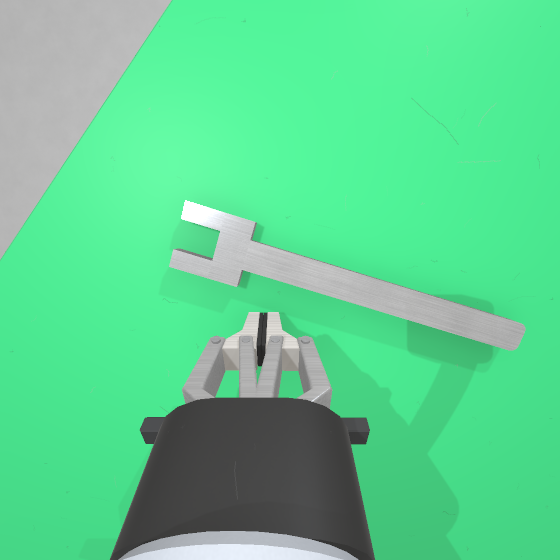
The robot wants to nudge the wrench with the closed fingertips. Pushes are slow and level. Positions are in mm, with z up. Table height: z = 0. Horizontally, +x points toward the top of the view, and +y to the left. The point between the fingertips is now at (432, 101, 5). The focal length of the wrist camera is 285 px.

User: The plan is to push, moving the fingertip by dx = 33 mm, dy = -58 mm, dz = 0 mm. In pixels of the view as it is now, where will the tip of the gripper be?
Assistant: (364, 267)

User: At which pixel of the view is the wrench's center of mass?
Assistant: (336, 281)

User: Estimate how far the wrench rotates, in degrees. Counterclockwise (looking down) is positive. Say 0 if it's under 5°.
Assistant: 0

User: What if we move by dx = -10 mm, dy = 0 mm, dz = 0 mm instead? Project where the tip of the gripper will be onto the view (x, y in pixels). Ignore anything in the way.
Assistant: (264, 339)
